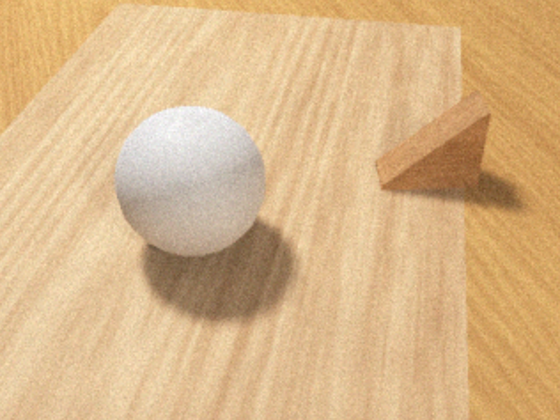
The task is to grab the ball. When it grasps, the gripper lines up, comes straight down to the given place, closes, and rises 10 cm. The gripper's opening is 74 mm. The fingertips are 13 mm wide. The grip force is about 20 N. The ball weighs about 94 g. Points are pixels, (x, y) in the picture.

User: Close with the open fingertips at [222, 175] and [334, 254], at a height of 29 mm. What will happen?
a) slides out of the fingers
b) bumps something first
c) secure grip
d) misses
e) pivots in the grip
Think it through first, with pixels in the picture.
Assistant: Way in: a finger hits the ball at [201, 111].
Answer: b
